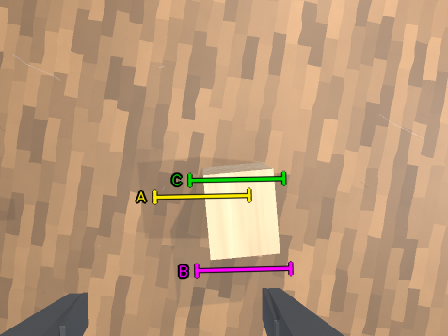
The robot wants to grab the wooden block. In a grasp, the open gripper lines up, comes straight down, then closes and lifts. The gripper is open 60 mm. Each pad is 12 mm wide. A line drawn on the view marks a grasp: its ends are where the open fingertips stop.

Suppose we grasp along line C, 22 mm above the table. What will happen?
It's held firmly, and lifts cleanly.
